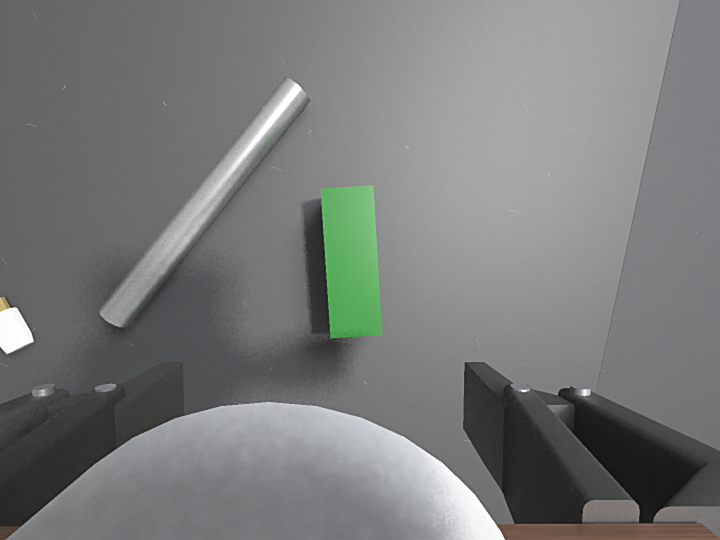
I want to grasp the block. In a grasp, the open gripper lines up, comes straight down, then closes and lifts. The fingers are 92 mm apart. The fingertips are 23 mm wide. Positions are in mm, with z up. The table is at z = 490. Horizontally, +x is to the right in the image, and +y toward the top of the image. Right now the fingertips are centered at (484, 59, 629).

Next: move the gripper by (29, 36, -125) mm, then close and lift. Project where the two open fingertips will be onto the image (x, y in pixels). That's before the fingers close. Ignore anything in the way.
(311, 266) and (457, 266)

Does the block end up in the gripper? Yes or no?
Yes
